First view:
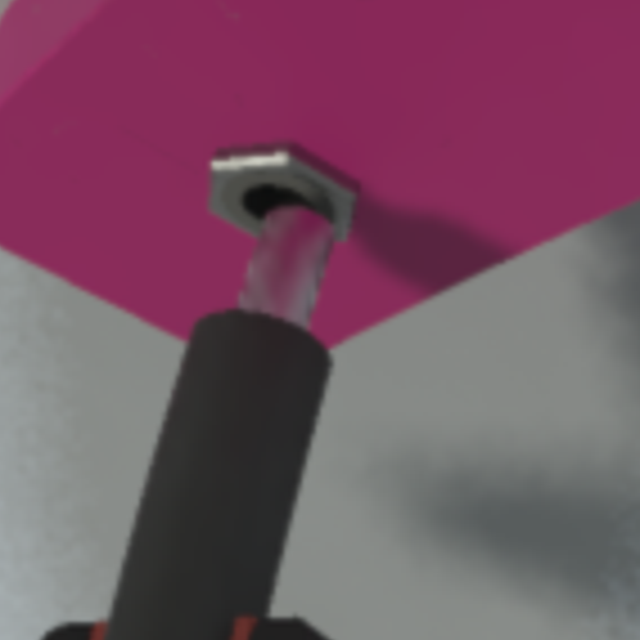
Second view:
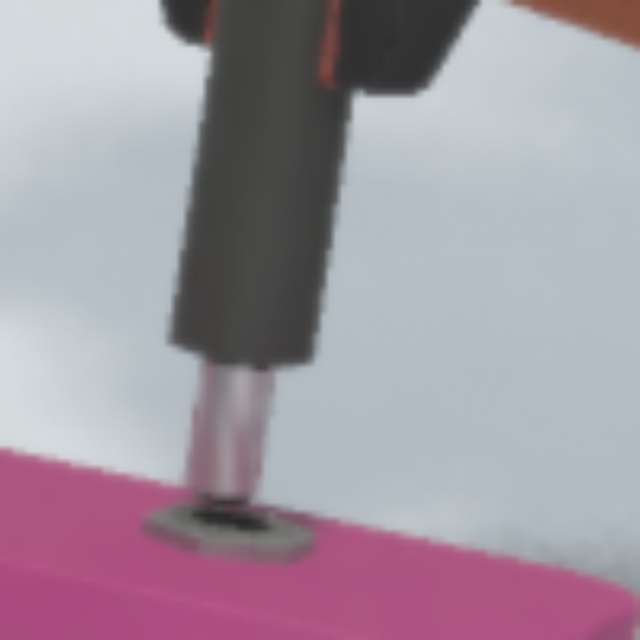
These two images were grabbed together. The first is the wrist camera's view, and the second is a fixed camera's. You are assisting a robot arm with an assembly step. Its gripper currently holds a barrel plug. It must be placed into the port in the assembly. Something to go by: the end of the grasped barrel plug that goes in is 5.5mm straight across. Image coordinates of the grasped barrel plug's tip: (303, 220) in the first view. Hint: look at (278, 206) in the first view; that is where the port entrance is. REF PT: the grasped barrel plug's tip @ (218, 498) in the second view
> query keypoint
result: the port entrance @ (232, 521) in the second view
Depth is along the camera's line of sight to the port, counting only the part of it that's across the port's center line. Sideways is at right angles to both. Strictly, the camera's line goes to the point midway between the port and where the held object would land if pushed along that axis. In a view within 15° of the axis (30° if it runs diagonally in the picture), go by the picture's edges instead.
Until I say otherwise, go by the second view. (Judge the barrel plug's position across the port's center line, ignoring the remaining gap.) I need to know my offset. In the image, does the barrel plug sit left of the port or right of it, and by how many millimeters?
Left of it, 1 mm

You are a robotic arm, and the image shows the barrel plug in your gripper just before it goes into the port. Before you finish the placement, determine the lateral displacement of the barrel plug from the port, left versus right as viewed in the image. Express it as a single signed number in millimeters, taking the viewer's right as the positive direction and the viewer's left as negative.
-1 mm

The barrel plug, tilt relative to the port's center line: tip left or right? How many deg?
Right, 1°

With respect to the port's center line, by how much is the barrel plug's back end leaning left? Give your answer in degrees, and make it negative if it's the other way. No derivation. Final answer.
1

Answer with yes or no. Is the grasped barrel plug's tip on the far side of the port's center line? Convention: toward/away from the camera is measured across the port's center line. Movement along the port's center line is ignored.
Yes

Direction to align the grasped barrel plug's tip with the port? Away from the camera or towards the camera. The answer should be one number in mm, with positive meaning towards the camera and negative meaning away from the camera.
2
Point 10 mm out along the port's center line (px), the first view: (242, 324)
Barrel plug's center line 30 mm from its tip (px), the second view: (279, 90)
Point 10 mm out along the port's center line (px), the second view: (254, 385)
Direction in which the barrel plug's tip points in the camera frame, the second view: [-0.16, 0.98, 0.12]
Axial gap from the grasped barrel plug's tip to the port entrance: 1 mm
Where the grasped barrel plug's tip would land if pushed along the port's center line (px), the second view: (216, 514)
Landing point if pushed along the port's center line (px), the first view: (307, 207)

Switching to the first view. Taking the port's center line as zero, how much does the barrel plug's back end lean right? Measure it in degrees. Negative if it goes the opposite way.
-1
